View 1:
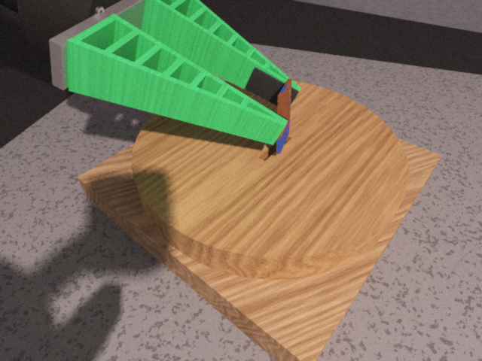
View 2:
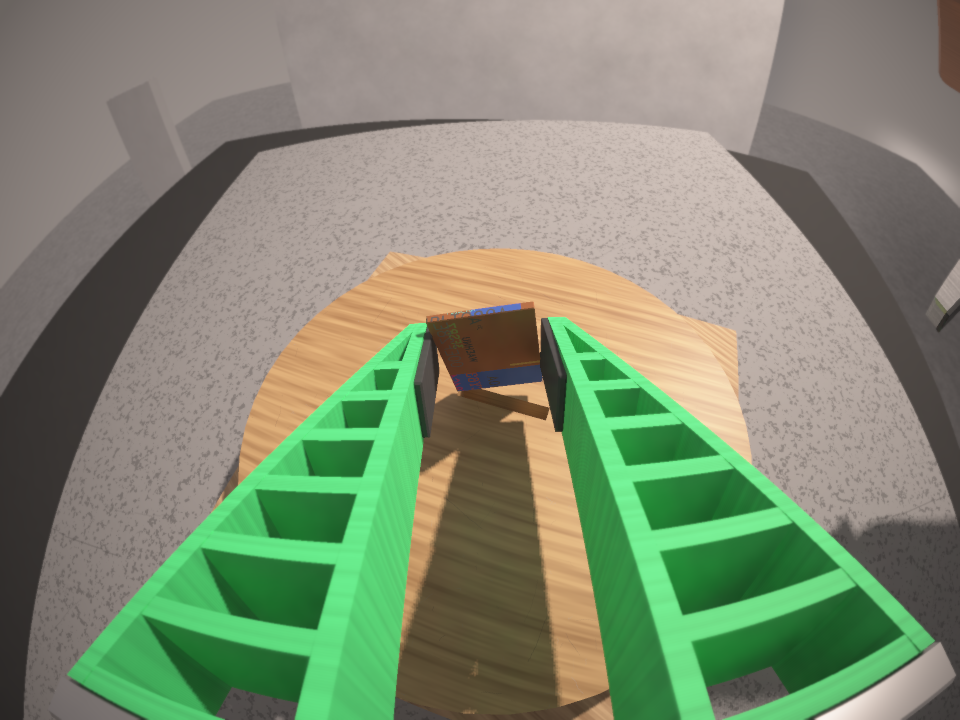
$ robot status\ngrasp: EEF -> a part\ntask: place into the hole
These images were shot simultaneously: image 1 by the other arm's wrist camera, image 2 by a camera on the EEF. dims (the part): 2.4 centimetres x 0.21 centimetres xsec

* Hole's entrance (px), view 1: (275, 147)
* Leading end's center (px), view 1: (283, 142)
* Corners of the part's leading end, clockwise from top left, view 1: (285, 132), (289, 133), (280, 154), (276, 153)
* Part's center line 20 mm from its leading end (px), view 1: (284, 109)
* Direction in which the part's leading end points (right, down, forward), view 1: [0.04, 0.81, 0.59]
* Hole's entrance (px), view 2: (502, 401)
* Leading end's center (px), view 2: (499, 383)
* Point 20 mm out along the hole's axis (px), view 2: (502, 356)
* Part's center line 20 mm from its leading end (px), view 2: (488, 342)
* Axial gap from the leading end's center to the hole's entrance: 0.36 cm
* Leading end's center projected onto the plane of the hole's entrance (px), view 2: (499, 390)
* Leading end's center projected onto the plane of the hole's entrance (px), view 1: (282, 148)
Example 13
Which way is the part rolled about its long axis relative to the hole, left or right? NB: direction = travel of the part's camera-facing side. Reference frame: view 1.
Right
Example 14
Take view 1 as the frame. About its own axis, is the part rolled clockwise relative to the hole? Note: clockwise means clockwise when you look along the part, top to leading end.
No
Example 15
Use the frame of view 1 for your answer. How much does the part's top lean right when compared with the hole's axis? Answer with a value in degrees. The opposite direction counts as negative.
-4
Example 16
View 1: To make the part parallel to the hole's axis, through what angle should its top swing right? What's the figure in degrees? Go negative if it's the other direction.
4
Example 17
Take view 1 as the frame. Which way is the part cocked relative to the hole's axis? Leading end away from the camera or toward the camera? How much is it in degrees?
Toward, 8°
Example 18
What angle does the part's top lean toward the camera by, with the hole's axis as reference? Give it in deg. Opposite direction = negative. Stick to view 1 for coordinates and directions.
-8
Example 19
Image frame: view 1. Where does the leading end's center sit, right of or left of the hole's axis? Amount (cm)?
Right, 0.38 cm
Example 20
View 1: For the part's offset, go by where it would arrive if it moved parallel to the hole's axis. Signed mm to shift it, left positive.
3.8 mm
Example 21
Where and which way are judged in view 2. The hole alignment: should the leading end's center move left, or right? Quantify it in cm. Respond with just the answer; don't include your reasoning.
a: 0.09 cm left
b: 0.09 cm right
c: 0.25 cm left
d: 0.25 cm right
b
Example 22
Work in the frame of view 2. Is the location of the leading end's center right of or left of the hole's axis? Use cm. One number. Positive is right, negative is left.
-0.09
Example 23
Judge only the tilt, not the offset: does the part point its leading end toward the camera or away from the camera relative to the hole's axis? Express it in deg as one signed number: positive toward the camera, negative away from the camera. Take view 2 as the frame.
-6
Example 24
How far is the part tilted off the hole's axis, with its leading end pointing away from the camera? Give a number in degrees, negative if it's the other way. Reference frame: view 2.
6
